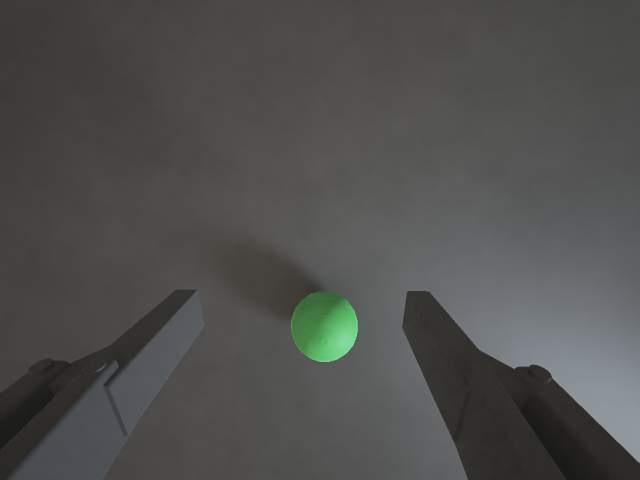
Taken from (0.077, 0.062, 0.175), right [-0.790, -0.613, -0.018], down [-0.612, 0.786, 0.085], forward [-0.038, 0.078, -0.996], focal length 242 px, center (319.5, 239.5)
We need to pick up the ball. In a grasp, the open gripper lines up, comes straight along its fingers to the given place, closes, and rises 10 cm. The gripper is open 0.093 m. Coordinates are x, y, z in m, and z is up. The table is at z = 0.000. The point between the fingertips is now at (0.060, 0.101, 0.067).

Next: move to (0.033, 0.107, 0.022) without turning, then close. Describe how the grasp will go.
It's held firmly, and lifts cleanly.

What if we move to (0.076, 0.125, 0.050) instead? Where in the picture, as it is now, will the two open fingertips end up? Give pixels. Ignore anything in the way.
(166, 313) and (340, 314)

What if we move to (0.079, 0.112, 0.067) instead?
(153, 303) and (356, 304)

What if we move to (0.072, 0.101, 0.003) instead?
(232, 266) and (362, 266)

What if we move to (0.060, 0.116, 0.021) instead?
(223, 300) and (366, 301)

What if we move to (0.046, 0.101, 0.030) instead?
(250, 300) and (402, 301)
